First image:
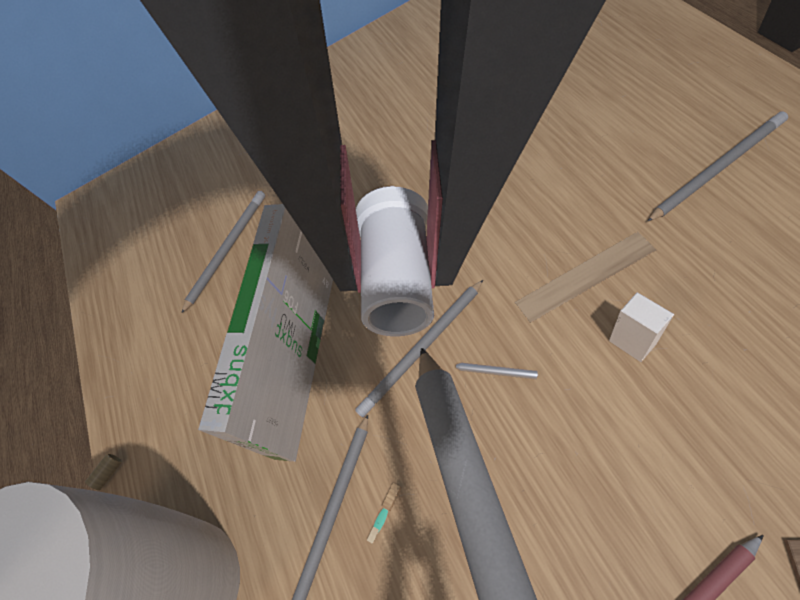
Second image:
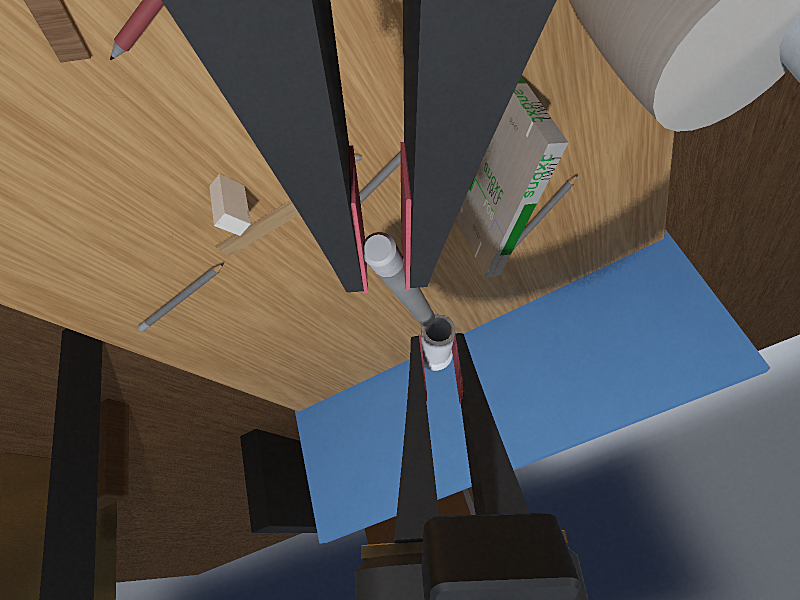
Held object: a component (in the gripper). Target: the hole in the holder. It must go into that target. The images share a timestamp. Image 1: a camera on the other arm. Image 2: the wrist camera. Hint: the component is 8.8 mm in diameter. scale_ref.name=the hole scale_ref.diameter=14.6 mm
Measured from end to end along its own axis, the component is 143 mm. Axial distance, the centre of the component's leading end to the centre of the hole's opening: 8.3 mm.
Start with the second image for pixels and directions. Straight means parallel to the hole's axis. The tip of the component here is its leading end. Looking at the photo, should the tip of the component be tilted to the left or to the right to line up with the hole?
To the left.

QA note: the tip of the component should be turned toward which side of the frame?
Left

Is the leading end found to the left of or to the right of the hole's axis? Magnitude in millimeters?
Left, 6 mm

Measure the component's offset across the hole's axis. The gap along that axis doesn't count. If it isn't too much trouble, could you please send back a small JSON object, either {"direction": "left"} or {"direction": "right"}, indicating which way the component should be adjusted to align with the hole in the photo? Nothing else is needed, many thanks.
{"direction": "right"}

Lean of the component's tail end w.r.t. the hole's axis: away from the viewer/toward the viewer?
Toward

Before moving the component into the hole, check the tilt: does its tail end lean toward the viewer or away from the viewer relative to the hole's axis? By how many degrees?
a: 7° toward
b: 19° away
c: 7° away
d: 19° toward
d
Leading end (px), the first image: (422, 349)
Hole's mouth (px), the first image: (397, 319)
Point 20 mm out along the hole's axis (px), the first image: (401, 391)
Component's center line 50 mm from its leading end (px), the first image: (489, 545)
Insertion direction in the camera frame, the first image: [-0.04, -0.85, 0.53]
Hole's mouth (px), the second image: (438, 329)
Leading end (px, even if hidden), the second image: (428, 320)
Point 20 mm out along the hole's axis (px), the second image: (440, 312)
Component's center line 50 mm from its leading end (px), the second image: (418, 306)
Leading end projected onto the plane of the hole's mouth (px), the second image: (427, 327)
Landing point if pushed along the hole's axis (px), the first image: (419, 320)
